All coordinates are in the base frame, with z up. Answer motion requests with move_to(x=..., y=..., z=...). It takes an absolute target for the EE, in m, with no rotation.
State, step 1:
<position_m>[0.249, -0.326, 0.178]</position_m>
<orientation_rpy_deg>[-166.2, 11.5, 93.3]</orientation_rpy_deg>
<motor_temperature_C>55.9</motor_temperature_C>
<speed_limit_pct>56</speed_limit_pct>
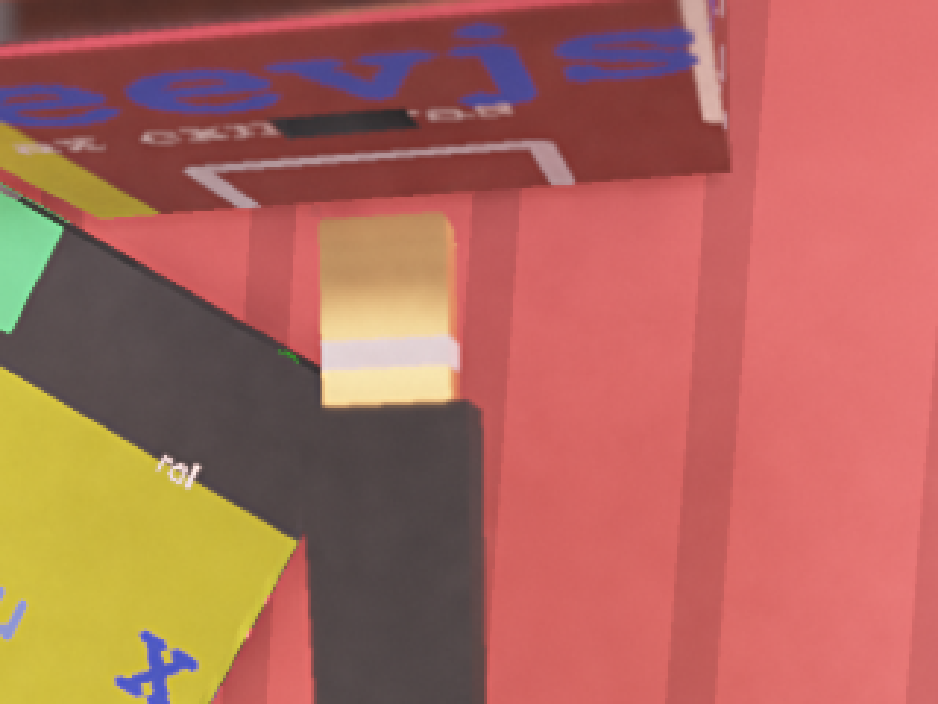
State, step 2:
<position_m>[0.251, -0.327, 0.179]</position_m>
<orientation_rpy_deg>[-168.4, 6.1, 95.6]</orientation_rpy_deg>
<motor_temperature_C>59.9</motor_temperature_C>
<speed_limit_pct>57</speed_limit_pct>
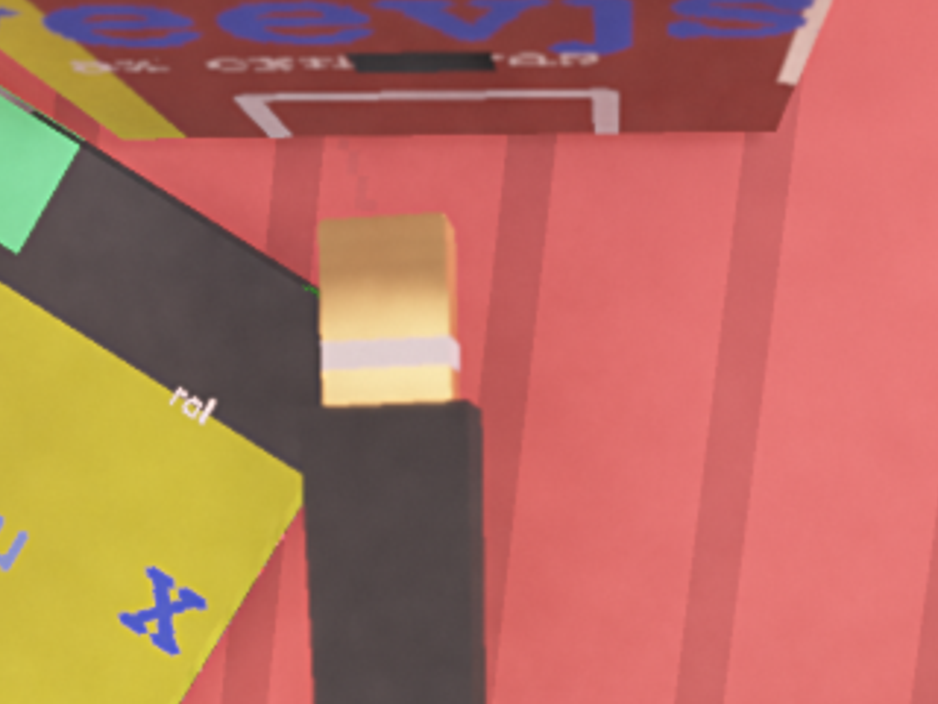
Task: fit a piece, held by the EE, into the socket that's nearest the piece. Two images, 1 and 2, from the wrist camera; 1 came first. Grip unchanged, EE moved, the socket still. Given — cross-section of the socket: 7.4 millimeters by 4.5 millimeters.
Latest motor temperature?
59.9 C
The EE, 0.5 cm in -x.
move_to(x=0.246, y=-0.327, z=0.179)
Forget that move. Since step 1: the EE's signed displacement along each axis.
[0.002, -0.001, 0.001]
